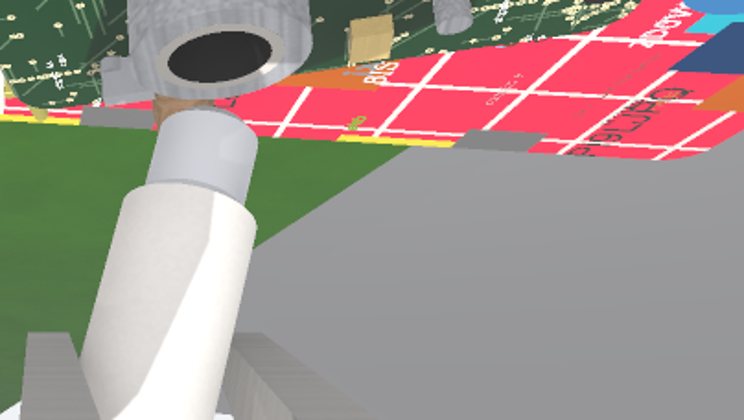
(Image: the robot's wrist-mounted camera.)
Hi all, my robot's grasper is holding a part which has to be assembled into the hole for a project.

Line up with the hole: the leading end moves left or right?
right
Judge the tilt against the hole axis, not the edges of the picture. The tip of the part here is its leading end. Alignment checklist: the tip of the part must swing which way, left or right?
left
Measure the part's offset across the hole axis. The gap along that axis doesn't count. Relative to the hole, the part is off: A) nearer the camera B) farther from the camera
B
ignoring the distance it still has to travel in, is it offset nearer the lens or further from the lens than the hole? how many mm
further from the lens, 2 mm
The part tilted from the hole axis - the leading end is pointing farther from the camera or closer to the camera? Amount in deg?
8° farther
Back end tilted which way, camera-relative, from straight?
Toward the camera.
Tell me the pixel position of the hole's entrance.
(219, 58)
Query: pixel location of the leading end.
(211, 125)
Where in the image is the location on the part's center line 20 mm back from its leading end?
(177, 259)
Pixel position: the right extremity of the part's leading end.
(246, 129)
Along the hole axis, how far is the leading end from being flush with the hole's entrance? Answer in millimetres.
9 mm
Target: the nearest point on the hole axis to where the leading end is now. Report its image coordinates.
(223, 119)
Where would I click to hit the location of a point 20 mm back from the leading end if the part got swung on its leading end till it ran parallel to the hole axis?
(221, 268)
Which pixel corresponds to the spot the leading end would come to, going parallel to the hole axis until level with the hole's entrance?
(207, 65)
